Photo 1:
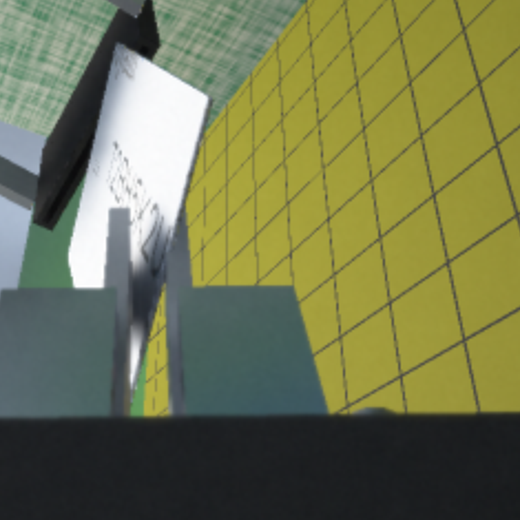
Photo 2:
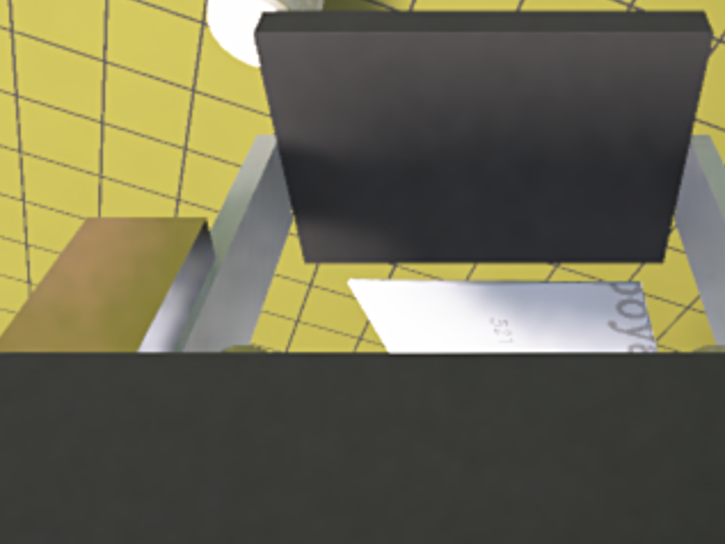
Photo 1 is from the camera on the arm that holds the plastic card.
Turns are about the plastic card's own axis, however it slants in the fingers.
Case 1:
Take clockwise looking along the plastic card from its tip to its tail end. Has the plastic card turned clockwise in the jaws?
No
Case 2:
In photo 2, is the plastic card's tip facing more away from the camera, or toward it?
Toward
